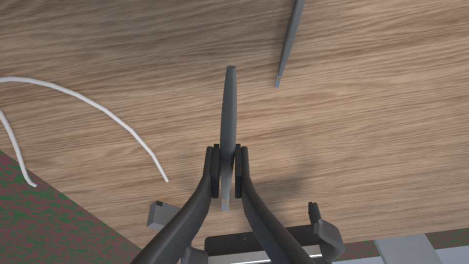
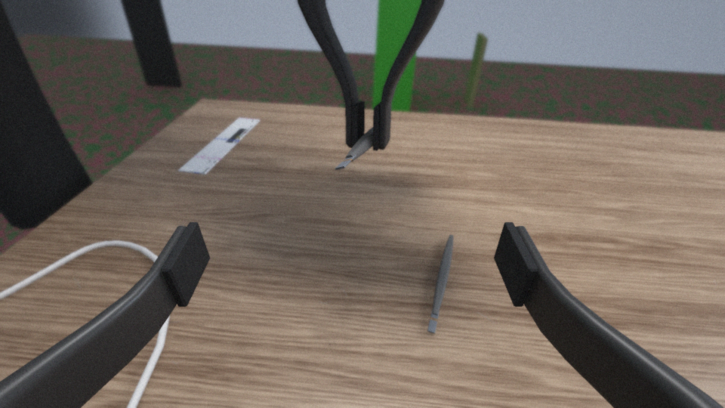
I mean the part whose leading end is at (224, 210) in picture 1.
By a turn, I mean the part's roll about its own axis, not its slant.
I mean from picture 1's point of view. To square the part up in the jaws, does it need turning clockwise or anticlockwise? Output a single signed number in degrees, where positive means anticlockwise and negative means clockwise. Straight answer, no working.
18
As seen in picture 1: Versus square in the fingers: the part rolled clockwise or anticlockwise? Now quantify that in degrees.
Clockwise, 18 degrees
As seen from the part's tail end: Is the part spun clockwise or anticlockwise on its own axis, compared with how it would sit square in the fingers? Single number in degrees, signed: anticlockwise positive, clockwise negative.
-18
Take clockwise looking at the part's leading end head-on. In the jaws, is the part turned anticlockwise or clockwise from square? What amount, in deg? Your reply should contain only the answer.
Anticlockwise, 18 degrees
